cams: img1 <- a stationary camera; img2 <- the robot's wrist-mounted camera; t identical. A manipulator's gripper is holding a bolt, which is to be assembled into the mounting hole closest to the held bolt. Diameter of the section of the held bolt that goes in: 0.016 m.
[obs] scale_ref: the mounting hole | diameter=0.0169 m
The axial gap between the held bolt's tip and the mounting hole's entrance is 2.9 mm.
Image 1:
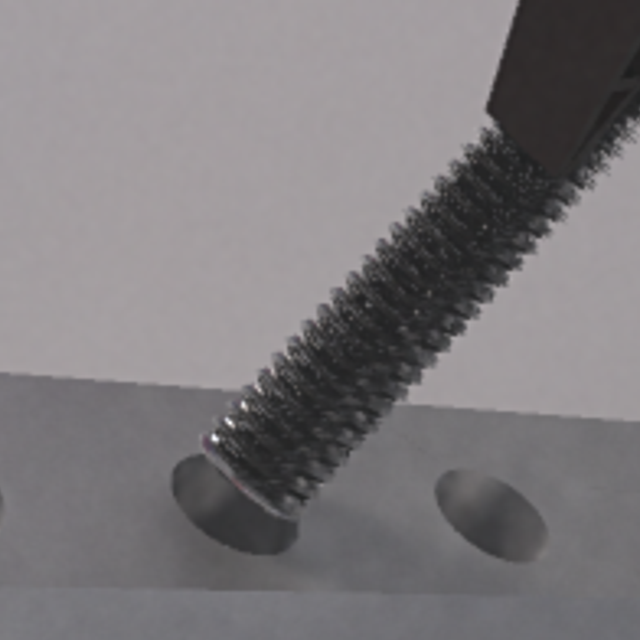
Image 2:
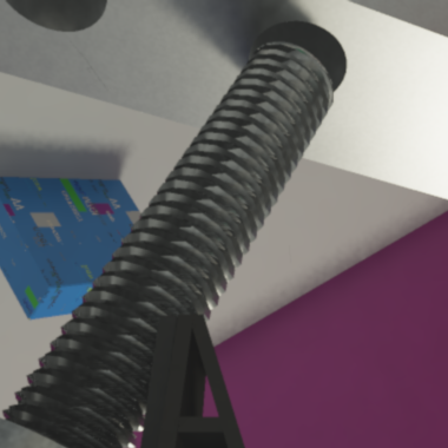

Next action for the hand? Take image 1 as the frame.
Swing the bolt's back end 9° left and 20° toward the camera, pivoting on its tip. Move the bolt 0.5 mm right and 1.2 mm toward the camera. Then push it straight in.
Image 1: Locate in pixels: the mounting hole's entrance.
(235, 504)
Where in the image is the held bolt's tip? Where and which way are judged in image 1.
(246, 479)
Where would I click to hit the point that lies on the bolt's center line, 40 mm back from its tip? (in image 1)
(475, 226)
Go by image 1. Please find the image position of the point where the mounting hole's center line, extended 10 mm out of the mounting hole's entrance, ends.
(276, 442)
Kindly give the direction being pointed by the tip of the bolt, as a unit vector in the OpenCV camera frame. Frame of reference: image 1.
[-0.67, 0.74, -0.08]
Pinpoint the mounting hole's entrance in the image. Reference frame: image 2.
(298, 64)
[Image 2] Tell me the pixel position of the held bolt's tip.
(292, 80)
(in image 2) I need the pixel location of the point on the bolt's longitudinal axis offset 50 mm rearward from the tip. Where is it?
(147, 308)
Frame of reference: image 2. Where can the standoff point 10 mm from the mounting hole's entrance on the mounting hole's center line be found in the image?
(296, 105)
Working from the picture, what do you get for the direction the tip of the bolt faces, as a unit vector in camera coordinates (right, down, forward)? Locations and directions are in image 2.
[0.36, -0.80, 0.48]
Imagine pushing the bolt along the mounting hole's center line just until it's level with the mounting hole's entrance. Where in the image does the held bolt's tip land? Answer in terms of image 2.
(293, 69)
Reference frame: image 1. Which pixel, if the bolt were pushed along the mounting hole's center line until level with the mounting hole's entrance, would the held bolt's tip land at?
(235, 497)
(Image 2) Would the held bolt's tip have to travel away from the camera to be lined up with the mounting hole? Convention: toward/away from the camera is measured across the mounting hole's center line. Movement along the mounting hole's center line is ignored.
no
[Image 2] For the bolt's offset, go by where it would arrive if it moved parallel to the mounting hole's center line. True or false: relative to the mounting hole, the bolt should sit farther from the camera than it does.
False
